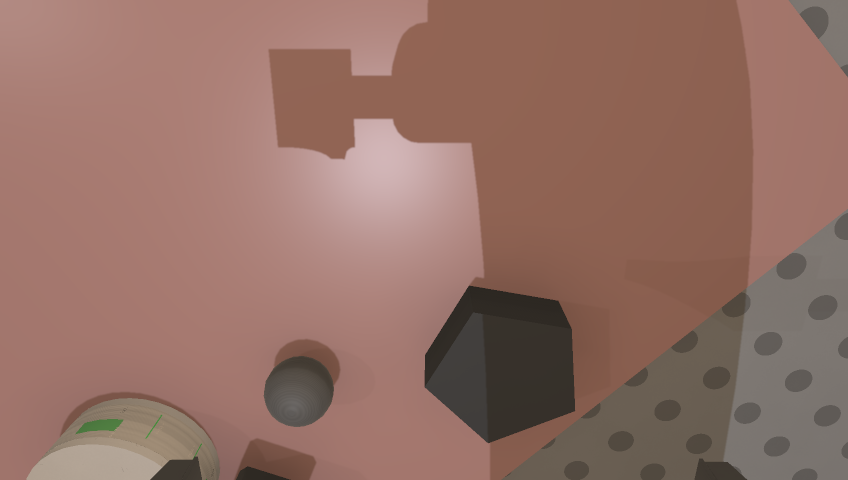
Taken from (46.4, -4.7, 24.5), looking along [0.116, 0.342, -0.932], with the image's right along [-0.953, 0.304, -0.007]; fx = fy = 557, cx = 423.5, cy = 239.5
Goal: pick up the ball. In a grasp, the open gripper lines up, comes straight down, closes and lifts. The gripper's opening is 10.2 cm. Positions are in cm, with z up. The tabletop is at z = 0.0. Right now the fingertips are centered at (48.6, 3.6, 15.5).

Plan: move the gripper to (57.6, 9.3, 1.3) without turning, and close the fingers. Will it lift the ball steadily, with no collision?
Yes.

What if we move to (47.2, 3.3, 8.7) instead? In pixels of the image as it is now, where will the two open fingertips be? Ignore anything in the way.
(320, 291) and (643, 291)

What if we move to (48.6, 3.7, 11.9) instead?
(253, 373) and (634, 374)
